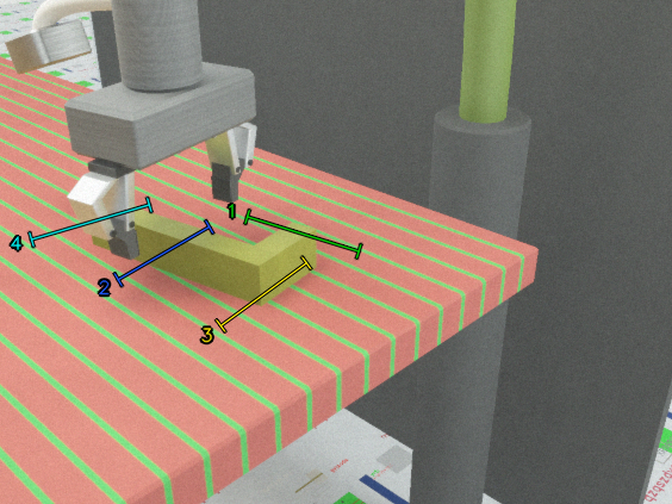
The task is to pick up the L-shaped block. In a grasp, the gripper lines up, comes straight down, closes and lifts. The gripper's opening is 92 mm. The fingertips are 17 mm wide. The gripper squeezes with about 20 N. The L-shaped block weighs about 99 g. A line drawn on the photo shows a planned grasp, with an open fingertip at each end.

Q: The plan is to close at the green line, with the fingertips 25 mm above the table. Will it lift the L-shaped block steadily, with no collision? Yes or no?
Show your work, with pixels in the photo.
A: Open fingertips: (247, 216) and (358, 251)
Way in: clear.
The fingers overlap it by 4 mm from their tips.
Width at the pads: 19 mm
Once gripped, the pads press on it head-on.
Weight: about 99 g
Center of mass: (200, 250), 67 mm horizontally from the middle of where it's gripped
The pads can hold that.
Answer: Yes
